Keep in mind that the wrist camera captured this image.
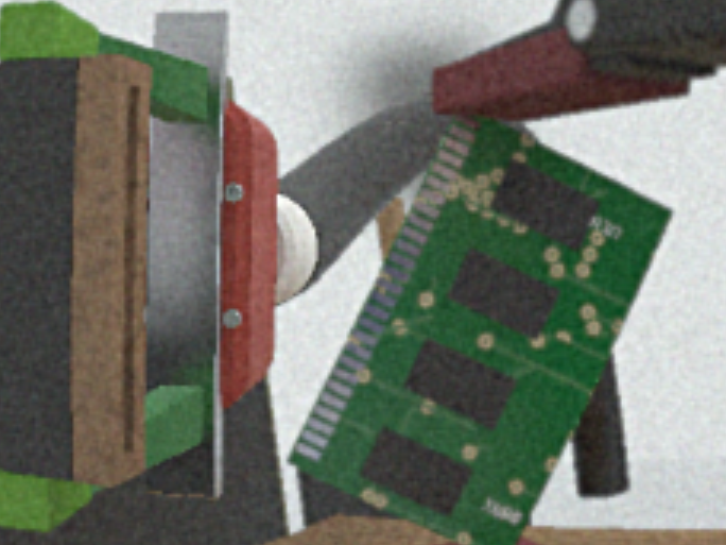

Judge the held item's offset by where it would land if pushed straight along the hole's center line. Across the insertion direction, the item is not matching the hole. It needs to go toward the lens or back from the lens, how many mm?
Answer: Back from the lens, 4.6 mm.

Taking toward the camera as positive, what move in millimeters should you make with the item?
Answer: -4.6 mm

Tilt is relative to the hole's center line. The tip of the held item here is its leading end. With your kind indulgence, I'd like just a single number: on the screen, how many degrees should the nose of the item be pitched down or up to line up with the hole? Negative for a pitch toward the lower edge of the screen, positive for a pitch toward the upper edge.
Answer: -24°

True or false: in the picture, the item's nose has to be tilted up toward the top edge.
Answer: False

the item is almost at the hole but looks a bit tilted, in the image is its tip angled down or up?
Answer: its tip is angled up.

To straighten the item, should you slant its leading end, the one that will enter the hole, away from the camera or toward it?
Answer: away

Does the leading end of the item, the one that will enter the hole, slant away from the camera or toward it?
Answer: toward

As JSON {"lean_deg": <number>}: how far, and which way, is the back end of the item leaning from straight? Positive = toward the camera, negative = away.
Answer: {"lean_deg": -13}
